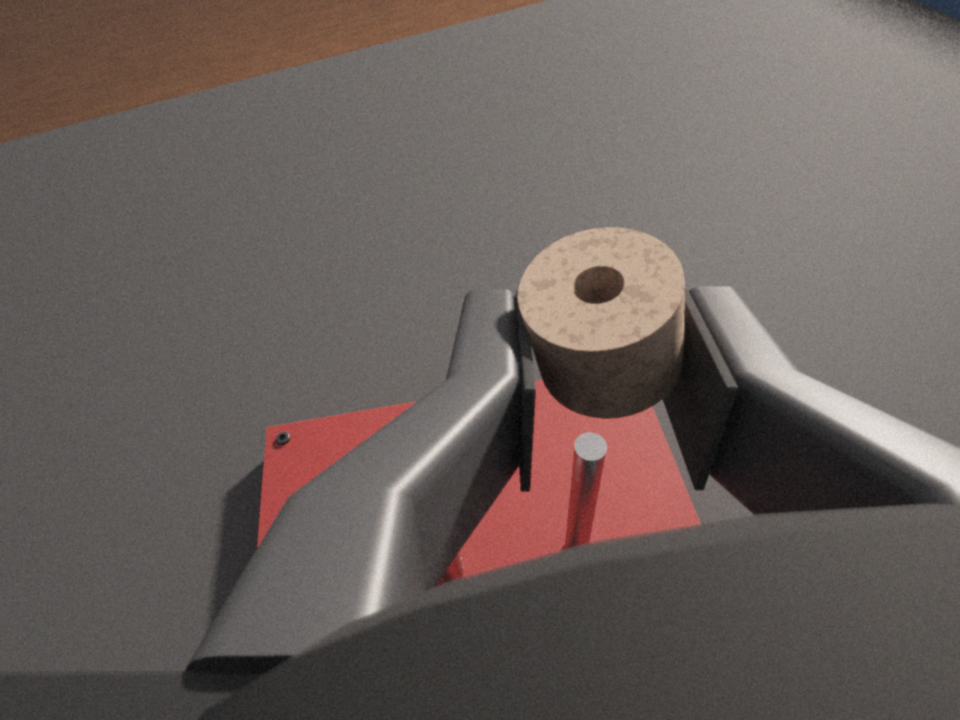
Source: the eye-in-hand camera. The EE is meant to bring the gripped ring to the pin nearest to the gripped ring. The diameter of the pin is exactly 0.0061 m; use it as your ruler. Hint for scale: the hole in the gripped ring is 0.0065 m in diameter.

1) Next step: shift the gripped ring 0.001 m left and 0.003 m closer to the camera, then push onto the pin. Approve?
Not yet. That move goes the wrong way. Swing the gripped ring's rear end 10 deg right and 4 deg farther from the camera, pivoting on its bottom. Shift the gripped ring 0.001 m left and 0.003 m farther from the camera. Then guide it straight on.

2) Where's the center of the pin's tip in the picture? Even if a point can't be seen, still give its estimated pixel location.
(590, 446)

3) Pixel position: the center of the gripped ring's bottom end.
(609, 358)

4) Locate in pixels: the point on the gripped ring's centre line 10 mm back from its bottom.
(602, 315)

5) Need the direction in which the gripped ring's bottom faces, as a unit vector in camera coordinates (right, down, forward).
[0.25, 0.58, 0.78]

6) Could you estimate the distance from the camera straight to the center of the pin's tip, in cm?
11.6 cm

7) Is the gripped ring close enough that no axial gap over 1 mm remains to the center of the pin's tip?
No

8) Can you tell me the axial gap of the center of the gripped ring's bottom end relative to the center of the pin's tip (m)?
0.030

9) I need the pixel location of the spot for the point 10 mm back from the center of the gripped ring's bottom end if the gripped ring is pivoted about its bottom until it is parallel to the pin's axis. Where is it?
(616, 312)

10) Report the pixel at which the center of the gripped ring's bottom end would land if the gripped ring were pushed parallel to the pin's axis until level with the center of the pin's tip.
(593, 459)

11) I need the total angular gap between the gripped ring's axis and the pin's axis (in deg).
11
